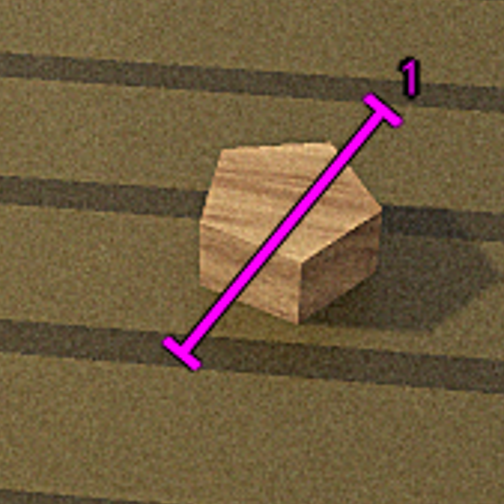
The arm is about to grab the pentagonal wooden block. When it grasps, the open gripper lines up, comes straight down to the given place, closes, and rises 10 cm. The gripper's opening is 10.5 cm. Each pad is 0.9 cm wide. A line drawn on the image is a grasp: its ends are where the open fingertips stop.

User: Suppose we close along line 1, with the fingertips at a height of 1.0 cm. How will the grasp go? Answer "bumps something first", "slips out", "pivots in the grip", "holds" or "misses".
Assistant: holds
